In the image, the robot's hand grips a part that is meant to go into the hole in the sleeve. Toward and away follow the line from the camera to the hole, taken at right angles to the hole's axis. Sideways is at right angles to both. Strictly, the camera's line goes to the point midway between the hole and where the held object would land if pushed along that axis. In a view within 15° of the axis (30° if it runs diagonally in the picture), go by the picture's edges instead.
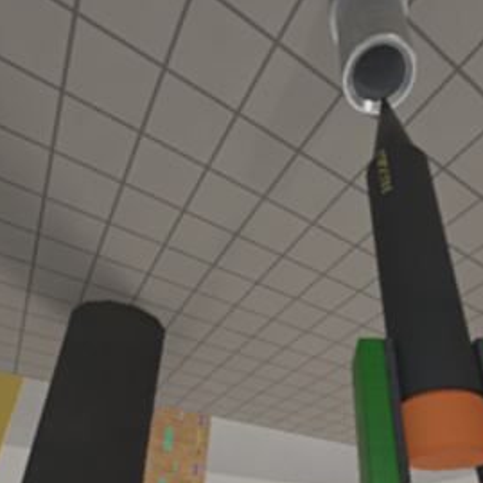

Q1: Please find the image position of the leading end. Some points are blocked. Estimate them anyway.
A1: [383, 99]
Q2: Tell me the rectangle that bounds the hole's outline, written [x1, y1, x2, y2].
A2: [352, 47, 406, 105]
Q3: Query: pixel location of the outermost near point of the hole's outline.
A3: [374, 49]
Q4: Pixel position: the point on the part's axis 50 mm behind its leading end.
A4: [407, 231]
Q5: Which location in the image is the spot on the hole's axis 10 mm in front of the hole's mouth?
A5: [382, 98]
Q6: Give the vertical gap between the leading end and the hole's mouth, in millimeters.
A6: 10.7 mm
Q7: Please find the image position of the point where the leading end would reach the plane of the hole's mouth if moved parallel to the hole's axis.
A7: [379, 78]
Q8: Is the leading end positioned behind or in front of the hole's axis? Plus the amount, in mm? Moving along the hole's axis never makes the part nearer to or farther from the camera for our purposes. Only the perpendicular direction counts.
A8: Behind, 0.1 mm
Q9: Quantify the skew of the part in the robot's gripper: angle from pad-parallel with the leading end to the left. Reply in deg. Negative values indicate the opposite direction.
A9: 0
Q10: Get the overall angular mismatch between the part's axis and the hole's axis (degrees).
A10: 0 degrees
